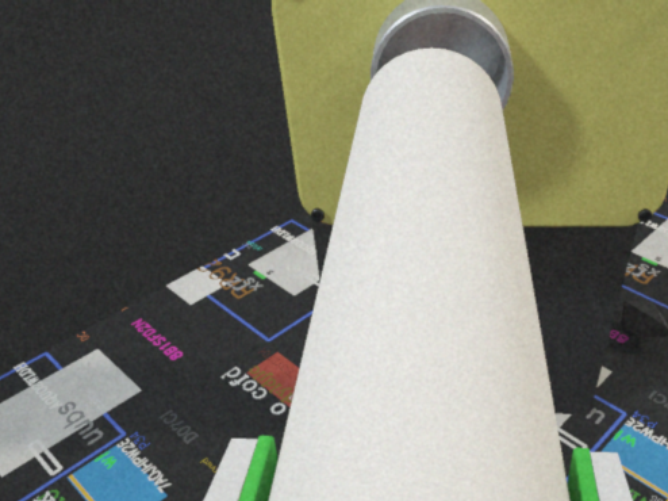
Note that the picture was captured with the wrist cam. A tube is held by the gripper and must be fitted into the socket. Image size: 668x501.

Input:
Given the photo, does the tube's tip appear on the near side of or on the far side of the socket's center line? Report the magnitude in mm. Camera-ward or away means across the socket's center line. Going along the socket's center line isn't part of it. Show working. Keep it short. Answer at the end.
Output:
Tip at (431, 121), socket at (441, 81)
Gap along the axis ≈ 22.5 mm
Pushed straight in, it lands at (431, 81)
Its miss has a component of 0.5 px to the near side
Scale that way ≈ 3.85 px/mm
Offset = 0.5 / 3.85 = 0.1 mm
=> 0.1 mm to the near side
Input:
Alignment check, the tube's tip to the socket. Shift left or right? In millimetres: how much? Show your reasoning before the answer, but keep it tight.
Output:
Tip at (431, 121), socket at (441, 81)
Gap along the axis ≈ 22.5 mm
Pushed straight in, it lands at (431, 81)
Its miss has a component of 10.2 px left
Scale that way ≈ 3.93 px/mm
Offset = 10.2 / 3.93 = 2.6 mm
=> 2.6 mm right
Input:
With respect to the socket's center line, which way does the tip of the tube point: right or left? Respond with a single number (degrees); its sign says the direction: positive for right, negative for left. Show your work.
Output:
Tip at (431, 121)
50 mm back along its center line: (427, 240)
If it were straight, that would be at (430, 250)
The difference has a component of 3.0 px left
At about 5.77 px/mm, that's 3.0 / 5.77 = 0.5 mm
Its back end leans asin(0.5 / 50) = 1° that way, so its tip points right
=> 1
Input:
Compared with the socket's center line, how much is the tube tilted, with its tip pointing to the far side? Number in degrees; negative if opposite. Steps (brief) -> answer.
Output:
Tip at (431, 121)
50 mm back along its center line: (427, 240)
If it were straight, that would be at (430, 250)
The difference has a component of 9.9 px to the near side
At about 4.72 px/mm, that's 9.9 / 4.72 = 2.1 mm
Its back end leans asin(2.1 / 50) = 2° that way, so its tip points to the far side
=> 2
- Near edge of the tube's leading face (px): (430, 48)
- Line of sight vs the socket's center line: 23°
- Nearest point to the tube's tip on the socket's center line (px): (442, 121)
